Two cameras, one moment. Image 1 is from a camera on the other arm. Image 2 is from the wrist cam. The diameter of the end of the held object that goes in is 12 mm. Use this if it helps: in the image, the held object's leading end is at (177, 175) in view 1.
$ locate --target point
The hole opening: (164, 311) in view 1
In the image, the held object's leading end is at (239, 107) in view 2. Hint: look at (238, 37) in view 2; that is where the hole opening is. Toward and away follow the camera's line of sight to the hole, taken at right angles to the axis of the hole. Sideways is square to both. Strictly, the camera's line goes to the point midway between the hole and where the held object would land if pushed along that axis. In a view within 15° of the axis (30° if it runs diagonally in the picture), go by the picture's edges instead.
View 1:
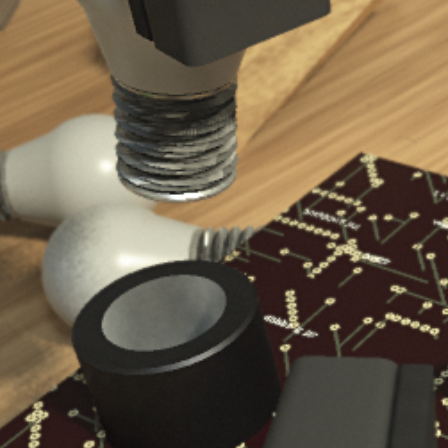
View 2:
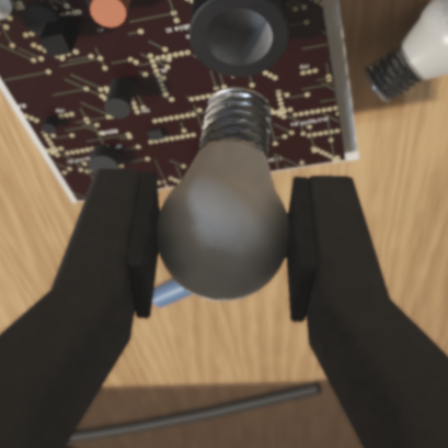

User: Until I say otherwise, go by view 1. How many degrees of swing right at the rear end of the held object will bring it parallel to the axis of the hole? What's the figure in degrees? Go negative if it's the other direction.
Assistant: -12

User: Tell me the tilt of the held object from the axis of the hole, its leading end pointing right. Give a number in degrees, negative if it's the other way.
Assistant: -12
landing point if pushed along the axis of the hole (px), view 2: (239, 62)

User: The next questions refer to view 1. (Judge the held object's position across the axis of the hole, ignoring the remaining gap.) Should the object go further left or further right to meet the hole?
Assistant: left

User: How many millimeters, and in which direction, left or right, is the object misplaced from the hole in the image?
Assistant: 5.1 mm, right
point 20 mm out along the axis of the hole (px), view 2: (238, 104)
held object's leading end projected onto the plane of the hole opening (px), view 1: (208, 285)
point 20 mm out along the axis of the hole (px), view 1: (113, 147)

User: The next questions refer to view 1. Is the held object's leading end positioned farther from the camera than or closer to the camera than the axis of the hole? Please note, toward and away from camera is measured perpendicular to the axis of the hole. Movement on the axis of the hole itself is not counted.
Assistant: farther

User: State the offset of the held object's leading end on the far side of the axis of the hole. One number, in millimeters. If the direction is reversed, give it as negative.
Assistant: +2.4
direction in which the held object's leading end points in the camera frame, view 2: [0.10, -0.79, 0.60]
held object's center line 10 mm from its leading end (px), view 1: (175, 85)
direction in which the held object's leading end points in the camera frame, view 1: [-0.13, 0.84, 0.53]
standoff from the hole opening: 14.0 mm
